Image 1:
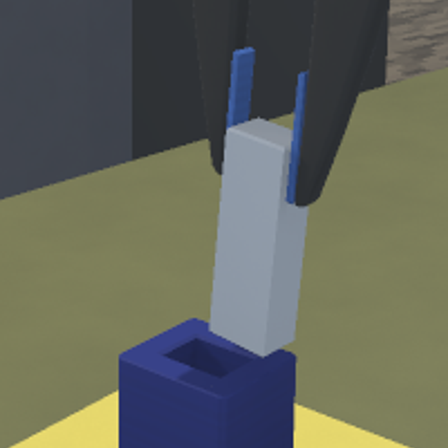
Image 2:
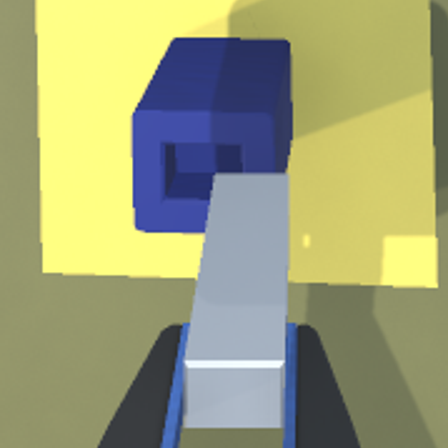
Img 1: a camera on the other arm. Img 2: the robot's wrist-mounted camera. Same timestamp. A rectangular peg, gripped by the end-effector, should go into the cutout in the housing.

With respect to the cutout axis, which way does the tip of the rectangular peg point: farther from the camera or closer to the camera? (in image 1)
Farther

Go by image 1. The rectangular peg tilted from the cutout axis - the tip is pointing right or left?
Left

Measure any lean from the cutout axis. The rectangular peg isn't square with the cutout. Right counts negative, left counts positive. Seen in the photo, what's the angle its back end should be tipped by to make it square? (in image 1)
4°

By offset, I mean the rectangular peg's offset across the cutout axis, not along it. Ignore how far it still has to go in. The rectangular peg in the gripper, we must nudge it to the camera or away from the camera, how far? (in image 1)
Away from the camera, 6.8 mm.
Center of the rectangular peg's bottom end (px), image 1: (251, 338)
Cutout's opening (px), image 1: (207, 354)
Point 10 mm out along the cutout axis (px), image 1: (208, 310)
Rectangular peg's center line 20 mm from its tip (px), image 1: (259, 248)
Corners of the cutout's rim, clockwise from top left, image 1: (160, 353), (196, 334), (254, 356), (219, 375)
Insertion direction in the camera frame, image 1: [-0.03, 0.97, 0.25]
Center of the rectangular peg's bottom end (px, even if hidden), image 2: (252, 196)
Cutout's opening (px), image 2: (202, 174)
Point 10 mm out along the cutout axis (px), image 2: (192, 205)
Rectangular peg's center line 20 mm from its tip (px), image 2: (245, 271)
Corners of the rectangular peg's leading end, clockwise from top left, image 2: (218, 174), (286, 174), (286, 218), (218, 218)
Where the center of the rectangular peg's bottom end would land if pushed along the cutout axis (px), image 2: (257, 174)
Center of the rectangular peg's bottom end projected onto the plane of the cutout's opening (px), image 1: (250, 370)

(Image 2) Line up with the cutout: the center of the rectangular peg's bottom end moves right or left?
Left

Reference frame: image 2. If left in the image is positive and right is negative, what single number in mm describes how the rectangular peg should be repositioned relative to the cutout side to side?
+10.6 mm
